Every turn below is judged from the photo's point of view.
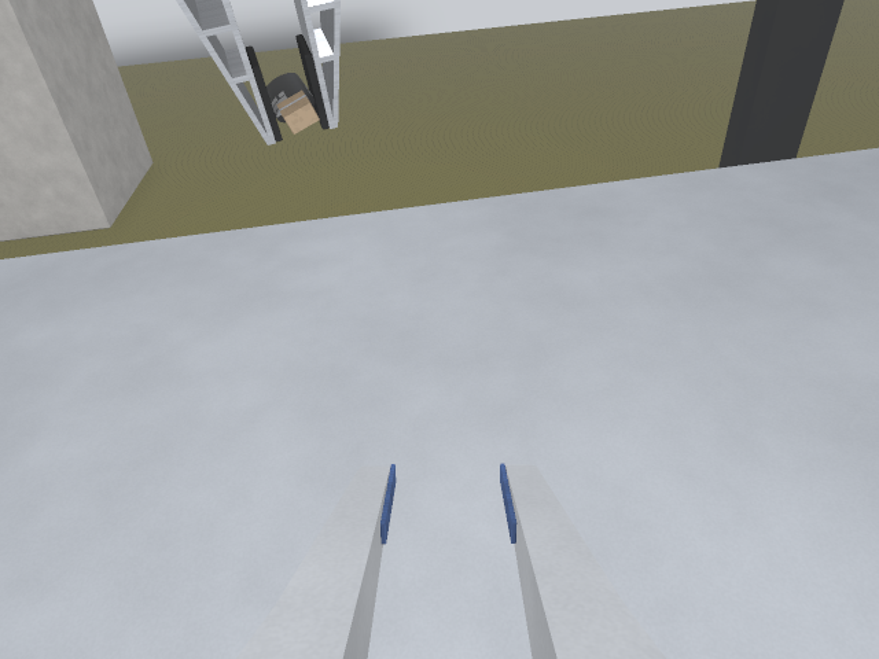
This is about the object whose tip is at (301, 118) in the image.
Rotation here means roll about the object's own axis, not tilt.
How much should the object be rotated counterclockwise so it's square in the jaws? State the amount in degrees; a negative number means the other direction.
-15
